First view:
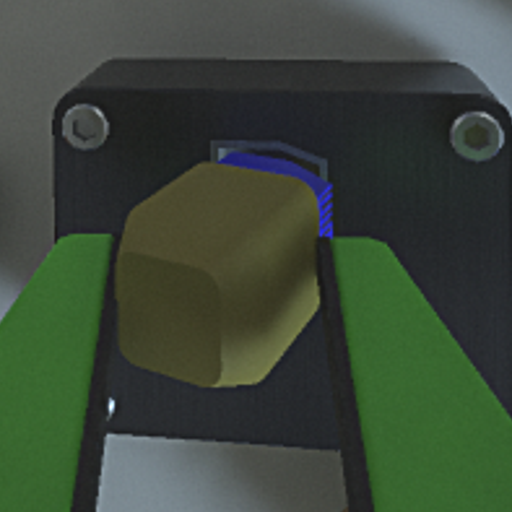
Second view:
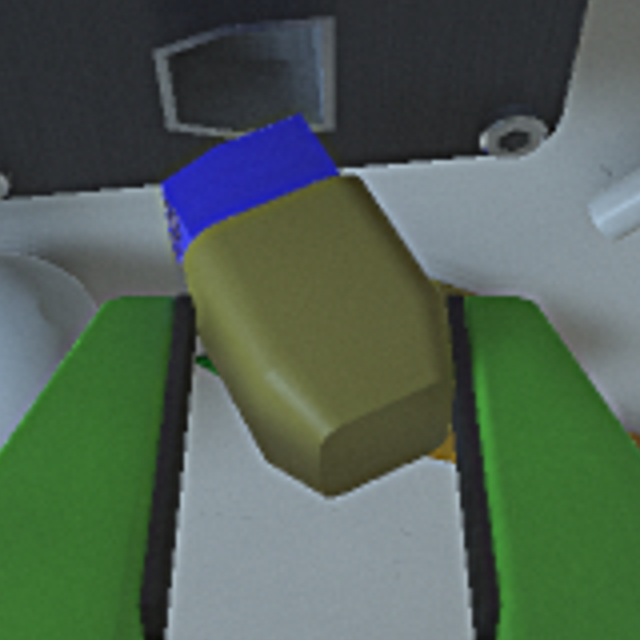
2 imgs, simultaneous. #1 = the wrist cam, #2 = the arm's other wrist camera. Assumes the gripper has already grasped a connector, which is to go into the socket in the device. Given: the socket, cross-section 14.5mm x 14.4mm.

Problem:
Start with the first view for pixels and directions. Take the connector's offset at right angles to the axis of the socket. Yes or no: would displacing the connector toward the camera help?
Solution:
No
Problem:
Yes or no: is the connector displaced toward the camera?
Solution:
Yes
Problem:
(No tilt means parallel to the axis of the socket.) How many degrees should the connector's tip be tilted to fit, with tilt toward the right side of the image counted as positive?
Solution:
-21°
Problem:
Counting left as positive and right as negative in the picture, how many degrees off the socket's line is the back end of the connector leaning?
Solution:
21°
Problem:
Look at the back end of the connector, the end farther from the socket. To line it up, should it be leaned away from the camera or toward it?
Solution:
Toward it
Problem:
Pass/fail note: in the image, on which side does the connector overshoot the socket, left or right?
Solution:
Right
